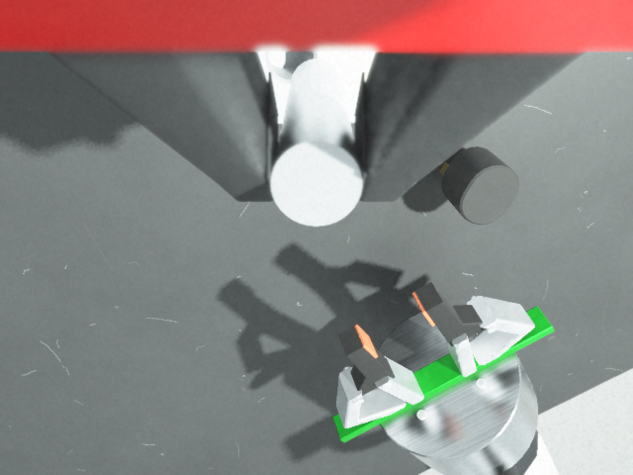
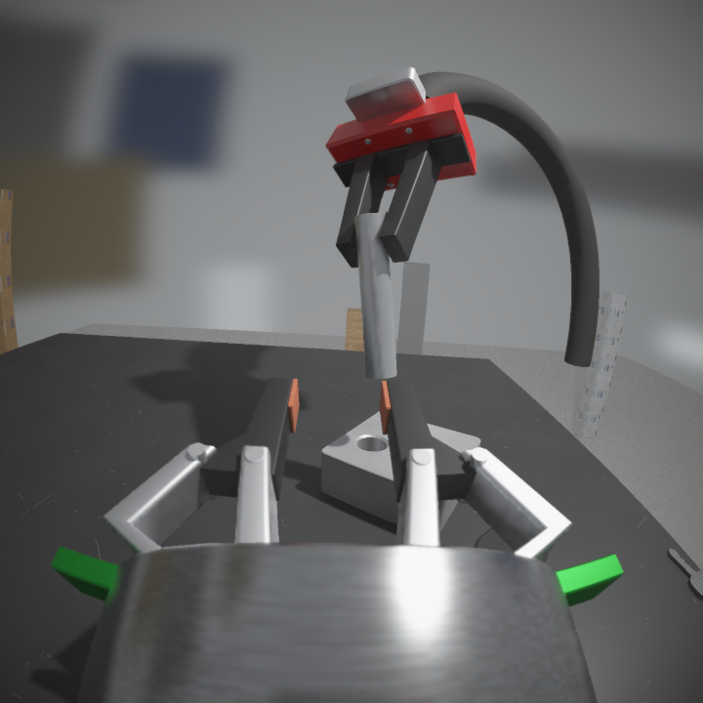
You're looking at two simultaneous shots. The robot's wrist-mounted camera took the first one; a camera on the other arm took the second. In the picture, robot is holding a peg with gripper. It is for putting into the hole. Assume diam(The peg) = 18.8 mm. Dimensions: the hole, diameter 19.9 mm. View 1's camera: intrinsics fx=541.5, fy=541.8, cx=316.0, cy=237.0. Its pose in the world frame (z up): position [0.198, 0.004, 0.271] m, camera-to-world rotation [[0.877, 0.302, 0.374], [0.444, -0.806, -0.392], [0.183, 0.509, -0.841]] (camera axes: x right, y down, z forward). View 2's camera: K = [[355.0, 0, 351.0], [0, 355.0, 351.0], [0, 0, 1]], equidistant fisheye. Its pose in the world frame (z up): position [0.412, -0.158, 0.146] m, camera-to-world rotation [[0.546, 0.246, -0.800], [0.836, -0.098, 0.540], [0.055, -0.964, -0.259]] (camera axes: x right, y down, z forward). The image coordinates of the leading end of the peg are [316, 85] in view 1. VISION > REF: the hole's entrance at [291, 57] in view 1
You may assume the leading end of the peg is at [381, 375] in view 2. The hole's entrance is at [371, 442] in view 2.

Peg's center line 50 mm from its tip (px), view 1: [316, 123]
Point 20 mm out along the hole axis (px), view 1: [298, 69]
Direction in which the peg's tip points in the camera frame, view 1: [0.00, -0.46, 0.89]
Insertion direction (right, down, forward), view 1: [-0.18, -0.51, 0.84]
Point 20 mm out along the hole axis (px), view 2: [374, 415]
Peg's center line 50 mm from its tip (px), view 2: [376, 292]
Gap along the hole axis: 47 mm
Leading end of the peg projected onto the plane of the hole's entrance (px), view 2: [375, 443]
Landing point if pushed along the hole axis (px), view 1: [296, 56]
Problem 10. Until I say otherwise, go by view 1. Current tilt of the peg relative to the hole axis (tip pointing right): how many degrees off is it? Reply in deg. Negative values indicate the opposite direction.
11
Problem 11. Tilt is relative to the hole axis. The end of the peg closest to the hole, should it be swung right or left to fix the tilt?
It should be swung left.
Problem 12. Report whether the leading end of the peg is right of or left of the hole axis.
Right
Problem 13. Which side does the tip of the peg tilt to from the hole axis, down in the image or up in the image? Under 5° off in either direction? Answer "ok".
ok
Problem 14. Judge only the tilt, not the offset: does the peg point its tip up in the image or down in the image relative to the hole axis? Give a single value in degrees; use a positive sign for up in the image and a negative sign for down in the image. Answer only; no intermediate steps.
-4
